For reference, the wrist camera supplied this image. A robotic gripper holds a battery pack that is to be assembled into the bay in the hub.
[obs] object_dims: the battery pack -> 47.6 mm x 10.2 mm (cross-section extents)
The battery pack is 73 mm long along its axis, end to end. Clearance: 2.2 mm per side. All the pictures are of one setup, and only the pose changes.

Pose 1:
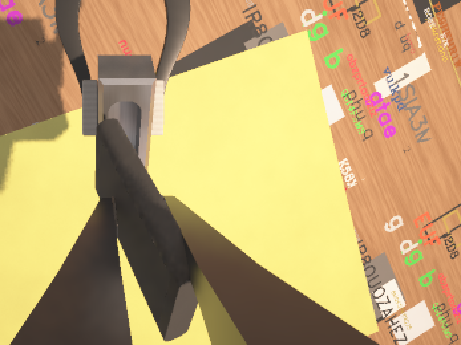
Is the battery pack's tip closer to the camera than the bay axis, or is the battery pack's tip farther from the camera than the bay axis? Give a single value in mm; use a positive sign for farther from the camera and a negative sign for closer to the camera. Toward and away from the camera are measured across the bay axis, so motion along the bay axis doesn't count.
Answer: -1.4
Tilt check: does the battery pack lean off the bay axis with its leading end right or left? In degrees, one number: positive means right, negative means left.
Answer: -19
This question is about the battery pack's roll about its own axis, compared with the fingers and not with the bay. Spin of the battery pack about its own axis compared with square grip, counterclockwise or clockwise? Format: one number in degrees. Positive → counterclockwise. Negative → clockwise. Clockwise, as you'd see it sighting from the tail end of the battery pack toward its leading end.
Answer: -1
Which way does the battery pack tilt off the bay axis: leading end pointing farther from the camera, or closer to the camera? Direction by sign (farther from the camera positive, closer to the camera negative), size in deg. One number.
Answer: -9
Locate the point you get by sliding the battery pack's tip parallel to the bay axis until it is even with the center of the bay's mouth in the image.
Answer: (105, 146)

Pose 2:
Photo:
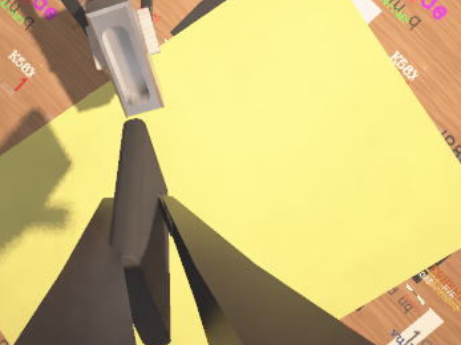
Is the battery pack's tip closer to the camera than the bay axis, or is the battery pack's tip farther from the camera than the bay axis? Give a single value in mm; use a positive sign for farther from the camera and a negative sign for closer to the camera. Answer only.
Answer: 14.7
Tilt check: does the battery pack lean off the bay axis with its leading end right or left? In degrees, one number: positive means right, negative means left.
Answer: 3
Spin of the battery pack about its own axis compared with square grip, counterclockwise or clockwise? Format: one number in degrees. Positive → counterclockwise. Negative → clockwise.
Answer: 18
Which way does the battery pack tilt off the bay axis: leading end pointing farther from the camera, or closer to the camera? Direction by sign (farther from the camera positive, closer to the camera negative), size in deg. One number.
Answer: -1
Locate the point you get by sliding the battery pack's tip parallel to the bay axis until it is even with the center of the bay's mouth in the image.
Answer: (143, 90)

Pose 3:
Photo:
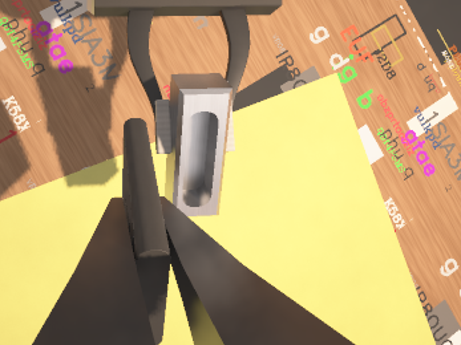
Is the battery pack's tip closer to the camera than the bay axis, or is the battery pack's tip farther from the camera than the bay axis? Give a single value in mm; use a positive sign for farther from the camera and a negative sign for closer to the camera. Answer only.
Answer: -14.1
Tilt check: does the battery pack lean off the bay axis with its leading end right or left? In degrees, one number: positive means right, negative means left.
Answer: 4
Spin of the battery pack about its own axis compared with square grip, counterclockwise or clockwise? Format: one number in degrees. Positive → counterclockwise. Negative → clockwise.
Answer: 0
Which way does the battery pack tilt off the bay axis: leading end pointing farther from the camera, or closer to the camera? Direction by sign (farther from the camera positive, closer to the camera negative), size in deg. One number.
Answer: -6
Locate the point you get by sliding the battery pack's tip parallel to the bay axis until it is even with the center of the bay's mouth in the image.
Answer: (132, 157)

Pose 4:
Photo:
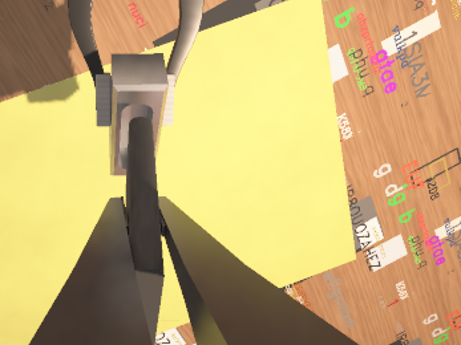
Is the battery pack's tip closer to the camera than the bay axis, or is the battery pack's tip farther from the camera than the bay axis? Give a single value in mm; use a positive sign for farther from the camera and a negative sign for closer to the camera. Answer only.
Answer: -7.3
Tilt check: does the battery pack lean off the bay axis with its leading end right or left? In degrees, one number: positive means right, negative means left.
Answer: 2
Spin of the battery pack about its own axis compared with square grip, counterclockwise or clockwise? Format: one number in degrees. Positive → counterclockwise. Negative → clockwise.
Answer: 0
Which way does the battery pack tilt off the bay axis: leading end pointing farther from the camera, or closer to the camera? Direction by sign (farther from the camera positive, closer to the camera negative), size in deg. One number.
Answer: 12
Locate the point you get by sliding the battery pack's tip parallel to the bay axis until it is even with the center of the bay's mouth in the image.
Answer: (135, 130)

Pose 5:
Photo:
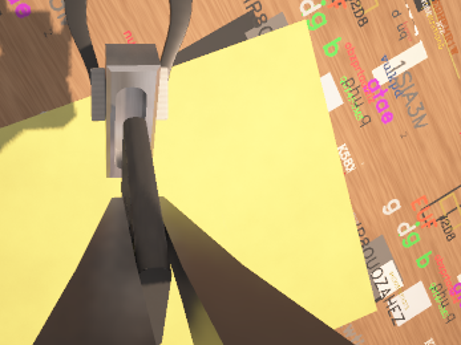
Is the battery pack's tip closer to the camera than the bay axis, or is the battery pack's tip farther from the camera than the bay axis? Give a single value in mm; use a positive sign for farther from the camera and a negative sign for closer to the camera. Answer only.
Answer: 0.0
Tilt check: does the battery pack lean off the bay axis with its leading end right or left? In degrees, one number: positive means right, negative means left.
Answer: 0
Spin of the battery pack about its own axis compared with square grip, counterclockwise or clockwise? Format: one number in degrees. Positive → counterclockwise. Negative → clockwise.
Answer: 0
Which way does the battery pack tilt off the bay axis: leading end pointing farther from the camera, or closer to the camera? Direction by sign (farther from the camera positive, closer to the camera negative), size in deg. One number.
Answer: 0
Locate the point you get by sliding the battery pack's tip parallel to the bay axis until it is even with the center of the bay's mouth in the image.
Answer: (129, 131)

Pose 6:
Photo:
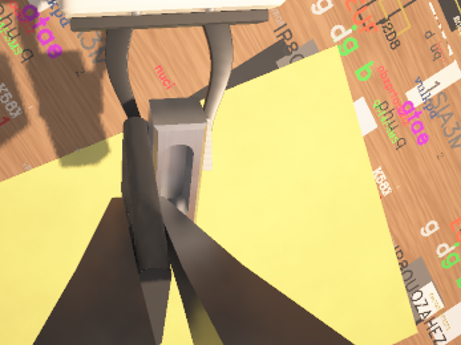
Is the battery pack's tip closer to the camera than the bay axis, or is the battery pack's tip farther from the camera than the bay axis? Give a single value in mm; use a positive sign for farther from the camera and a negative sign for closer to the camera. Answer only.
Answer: -25.1
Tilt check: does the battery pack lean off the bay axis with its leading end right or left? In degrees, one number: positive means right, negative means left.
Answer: 0
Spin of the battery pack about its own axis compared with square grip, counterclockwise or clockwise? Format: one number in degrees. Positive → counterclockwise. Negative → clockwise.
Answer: 0
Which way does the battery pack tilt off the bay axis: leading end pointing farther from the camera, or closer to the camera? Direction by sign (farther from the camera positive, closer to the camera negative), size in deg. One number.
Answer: 0
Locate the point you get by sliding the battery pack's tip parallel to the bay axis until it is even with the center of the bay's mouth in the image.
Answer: (132, 153)

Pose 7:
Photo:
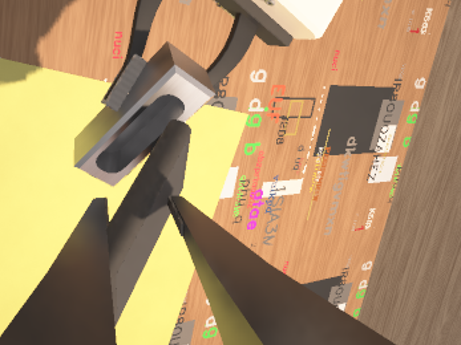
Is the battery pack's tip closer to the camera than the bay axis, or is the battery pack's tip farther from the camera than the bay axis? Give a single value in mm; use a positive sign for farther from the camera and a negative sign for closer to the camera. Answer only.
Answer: 10.9
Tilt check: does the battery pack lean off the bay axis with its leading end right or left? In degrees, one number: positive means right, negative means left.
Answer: 31
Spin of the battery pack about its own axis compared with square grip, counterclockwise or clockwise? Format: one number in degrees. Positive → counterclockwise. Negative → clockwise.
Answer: 3
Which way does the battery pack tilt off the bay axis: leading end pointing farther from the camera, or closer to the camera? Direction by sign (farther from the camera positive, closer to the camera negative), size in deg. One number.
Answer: -2
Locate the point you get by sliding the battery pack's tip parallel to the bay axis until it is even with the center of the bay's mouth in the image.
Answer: (174, 148)
